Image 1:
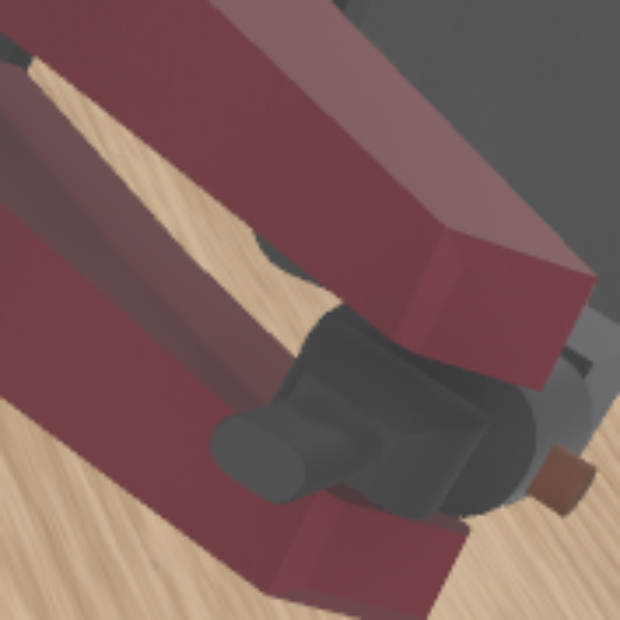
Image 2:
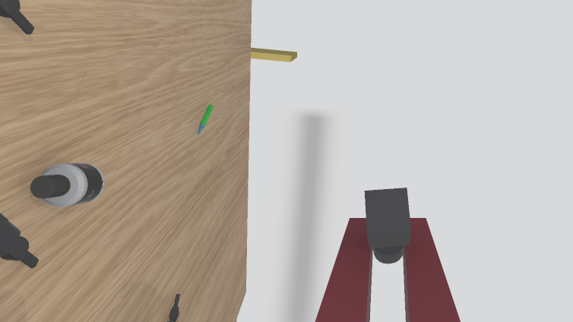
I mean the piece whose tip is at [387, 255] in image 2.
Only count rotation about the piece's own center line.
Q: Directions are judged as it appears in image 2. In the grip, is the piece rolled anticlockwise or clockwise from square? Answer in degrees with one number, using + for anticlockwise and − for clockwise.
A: +4

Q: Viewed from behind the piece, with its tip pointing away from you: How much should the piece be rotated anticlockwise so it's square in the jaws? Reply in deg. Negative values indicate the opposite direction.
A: -4

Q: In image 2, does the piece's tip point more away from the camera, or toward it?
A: Away
